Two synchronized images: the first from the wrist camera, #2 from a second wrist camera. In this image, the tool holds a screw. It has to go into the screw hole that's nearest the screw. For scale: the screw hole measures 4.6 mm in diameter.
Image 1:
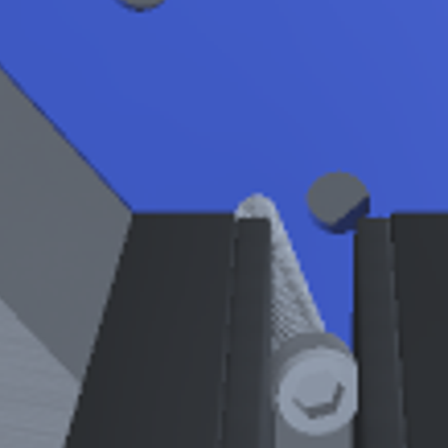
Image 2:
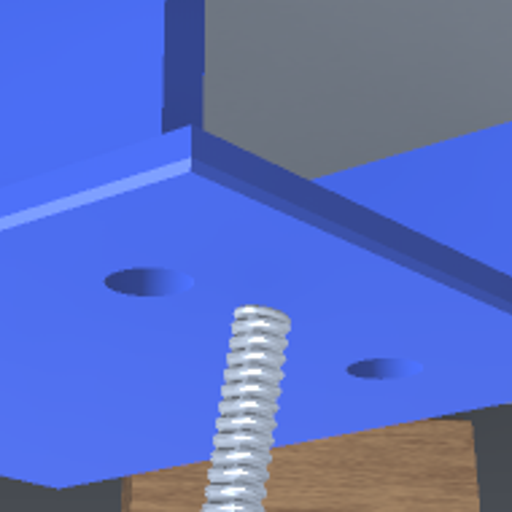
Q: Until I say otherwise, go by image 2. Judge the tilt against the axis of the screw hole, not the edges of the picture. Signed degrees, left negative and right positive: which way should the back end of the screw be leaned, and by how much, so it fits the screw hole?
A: +10°

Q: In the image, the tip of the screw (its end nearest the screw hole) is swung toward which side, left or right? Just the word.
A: right

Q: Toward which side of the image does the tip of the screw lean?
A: Right

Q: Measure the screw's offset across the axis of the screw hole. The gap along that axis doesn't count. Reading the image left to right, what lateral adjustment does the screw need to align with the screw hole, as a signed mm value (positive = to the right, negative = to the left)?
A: -5.7 mm

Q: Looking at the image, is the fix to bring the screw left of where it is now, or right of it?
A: The fix is to bring it left.

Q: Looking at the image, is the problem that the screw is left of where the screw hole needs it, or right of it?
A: It's right of it.
